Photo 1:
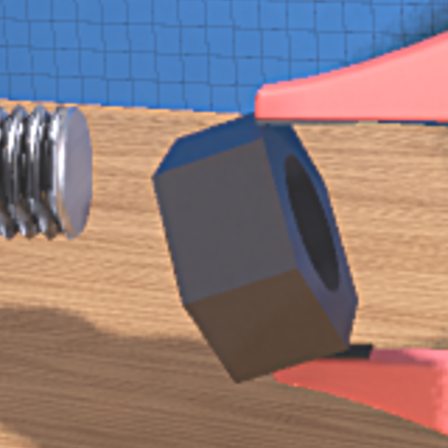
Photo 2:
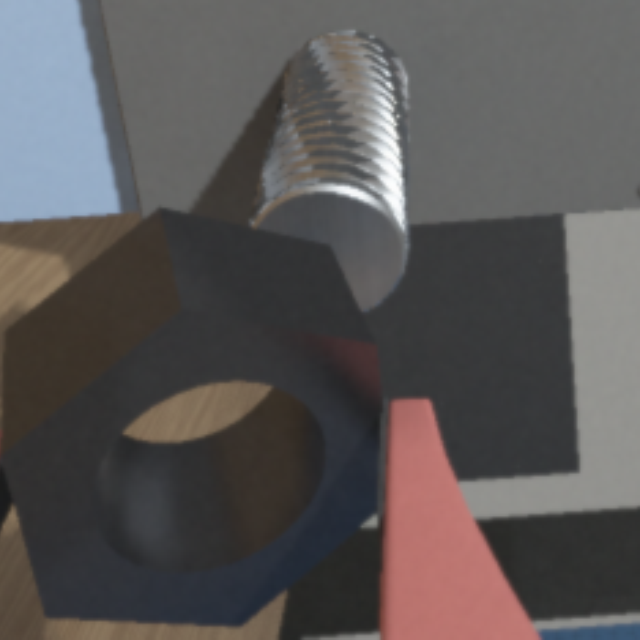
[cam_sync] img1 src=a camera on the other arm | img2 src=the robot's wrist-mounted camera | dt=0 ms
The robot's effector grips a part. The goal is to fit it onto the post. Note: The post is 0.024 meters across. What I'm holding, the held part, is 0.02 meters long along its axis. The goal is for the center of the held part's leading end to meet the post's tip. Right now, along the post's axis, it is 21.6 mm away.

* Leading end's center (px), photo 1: (203, 258)
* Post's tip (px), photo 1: (78, 171)
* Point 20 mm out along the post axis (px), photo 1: (190, 170)
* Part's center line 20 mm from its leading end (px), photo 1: (310, 223)
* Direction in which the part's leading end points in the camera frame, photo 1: [-0.91, 0.35, 0.24]
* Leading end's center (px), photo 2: (188, 358)
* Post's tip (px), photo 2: (326, 256)
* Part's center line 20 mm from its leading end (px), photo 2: (212, 476)
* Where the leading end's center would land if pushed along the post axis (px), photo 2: (217, 253)
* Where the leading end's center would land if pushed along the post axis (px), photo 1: (82, 258)
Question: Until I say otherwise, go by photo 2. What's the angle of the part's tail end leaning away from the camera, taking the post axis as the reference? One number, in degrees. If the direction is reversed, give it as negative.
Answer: -5
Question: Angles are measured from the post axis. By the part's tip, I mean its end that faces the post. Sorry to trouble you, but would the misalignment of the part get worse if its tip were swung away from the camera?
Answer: Yes
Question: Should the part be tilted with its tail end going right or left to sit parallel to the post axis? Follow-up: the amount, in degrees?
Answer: Left, 17°
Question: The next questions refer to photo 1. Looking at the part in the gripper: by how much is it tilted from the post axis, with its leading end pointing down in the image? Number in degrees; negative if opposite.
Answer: 17
